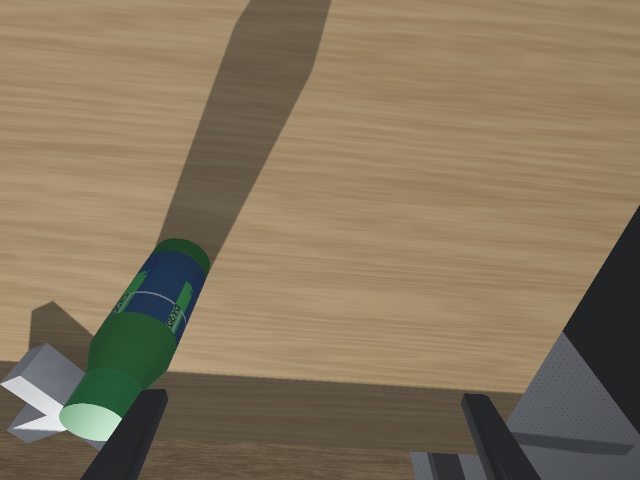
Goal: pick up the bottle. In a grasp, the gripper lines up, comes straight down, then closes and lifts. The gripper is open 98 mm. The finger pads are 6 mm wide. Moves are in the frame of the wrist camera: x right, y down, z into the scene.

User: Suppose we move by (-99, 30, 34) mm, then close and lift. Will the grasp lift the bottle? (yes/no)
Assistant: no
